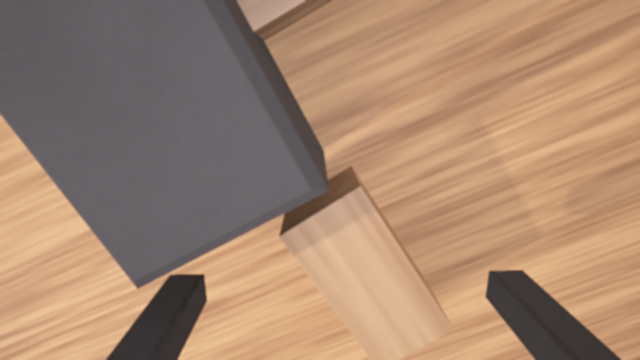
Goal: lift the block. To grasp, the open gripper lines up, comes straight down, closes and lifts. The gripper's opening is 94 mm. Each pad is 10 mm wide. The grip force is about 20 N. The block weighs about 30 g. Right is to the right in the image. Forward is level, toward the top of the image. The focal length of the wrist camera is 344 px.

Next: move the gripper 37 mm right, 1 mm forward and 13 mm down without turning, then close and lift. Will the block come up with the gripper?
No.

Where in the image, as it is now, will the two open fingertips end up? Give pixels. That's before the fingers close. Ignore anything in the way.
[316, 263] and [568, 260]

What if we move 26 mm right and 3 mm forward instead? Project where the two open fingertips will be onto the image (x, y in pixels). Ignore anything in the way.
[283, 278] and [564, 275]
